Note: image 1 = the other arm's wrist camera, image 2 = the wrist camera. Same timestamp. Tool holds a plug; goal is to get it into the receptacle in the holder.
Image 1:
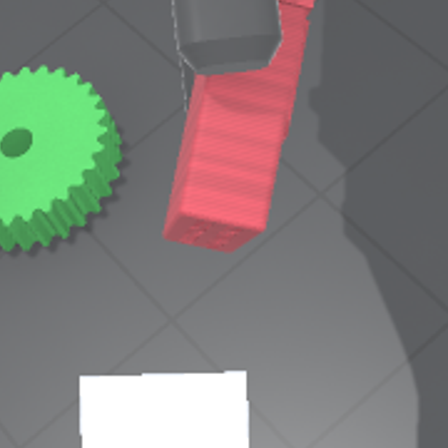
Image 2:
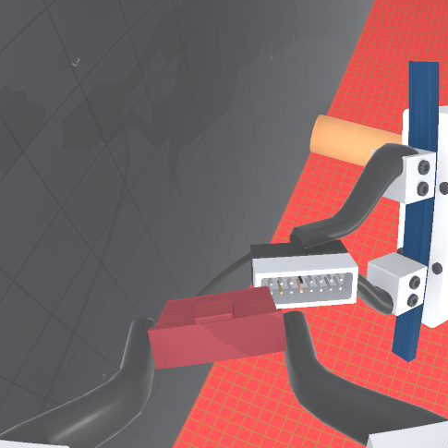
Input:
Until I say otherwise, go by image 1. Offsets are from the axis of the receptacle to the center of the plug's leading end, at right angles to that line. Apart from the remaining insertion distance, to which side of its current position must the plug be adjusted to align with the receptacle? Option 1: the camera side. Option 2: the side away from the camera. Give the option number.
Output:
1
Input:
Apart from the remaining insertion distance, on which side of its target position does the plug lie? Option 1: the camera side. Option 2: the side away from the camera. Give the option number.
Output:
2
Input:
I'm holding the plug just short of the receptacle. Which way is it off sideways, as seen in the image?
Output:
Right.
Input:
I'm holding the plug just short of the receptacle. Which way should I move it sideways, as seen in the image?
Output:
Left.
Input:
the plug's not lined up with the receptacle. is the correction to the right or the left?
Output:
to the left
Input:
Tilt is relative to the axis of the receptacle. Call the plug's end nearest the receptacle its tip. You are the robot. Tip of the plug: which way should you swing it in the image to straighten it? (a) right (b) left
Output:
a
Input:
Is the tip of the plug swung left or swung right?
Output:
It's swung left.
